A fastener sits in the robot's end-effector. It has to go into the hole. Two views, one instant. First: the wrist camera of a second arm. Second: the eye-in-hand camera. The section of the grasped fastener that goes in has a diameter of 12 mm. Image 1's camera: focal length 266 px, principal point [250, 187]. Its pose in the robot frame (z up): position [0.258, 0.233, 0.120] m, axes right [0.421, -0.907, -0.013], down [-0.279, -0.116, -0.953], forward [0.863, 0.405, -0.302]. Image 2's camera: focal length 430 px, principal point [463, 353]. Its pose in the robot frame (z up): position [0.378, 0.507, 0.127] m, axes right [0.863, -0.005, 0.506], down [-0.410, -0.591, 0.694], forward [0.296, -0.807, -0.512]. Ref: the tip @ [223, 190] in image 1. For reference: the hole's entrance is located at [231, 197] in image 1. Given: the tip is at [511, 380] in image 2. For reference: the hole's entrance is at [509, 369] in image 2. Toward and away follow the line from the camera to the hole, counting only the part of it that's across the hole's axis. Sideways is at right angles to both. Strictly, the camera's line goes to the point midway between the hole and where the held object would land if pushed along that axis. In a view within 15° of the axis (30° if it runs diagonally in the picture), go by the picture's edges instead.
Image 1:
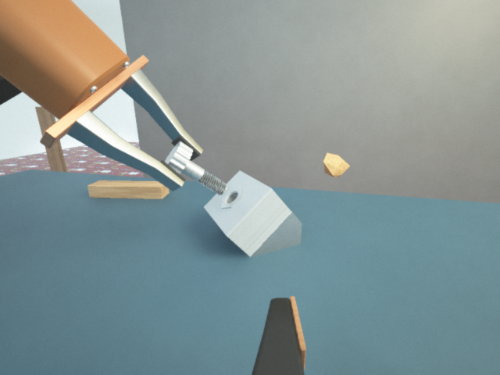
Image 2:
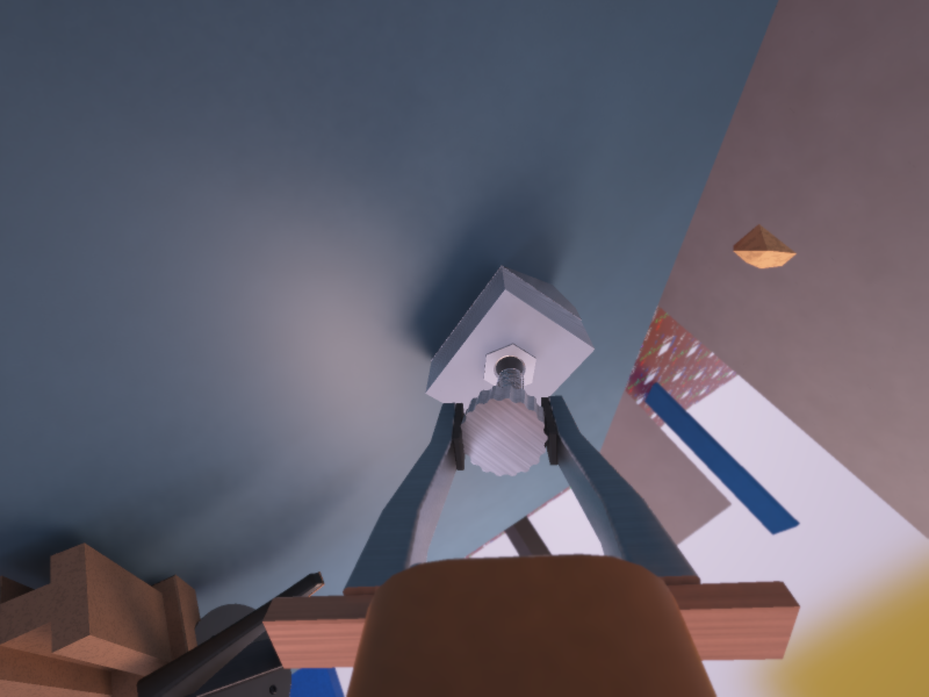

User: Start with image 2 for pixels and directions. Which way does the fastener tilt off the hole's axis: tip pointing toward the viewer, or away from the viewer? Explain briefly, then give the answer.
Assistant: If it were straight, the fastener would be seen about 33° from end-on
It's seen about 22° from end-on
Its tail end leans 33 - 22 = 11° toward the viewer, so its tip points away from the viewer
=> Away
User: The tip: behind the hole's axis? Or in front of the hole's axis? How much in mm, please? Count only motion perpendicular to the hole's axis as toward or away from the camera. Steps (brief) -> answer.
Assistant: Image 2: tip at [511, 380], hole at [509, 369]
Image 1: tip at [223, 190], hole at [231, 197]
Let g be the gap along the axis, d the offset away from image 2's camera, and s the offset to the right in image 2
s ≈ 0.0 mm
In image 2 it looks 4.7 mm out along the axis: 0.53 g + 0.85 d = 4.7
In image 1 it looks 9.4 mm out along the axis: 0.89 g - 0.33 d + 0.33 s = 9.4
Solving: g = 10.2 mm, d = -0.9 mm
=> In front, 0.9 mm
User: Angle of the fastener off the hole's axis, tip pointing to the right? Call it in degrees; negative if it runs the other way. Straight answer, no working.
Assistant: +5
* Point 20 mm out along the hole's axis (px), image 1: [216, 182]
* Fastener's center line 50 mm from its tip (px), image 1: [172, 158]
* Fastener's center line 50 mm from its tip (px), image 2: [503, 435]
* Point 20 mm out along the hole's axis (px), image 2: [512, 394]
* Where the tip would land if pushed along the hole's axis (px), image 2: [509, 367]
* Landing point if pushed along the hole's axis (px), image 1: [230, 197]
